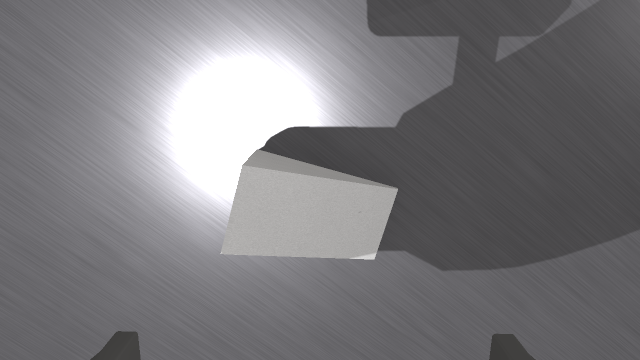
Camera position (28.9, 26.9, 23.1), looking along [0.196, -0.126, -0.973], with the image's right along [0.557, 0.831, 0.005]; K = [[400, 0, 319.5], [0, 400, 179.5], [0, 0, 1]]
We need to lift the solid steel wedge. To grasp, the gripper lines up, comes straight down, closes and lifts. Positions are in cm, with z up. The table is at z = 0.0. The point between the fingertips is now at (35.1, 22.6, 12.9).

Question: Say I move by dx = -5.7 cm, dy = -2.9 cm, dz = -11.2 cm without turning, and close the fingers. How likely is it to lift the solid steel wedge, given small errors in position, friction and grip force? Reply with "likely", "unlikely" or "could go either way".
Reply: unlikely
